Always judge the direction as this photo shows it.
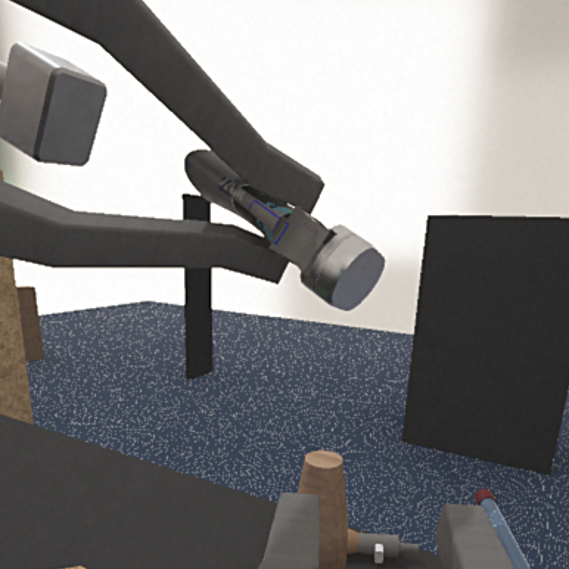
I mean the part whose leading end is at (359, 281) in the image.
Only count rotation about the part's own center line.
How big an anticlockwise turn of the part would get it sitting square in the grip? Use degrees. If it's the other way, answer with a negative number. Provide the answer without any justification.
+16
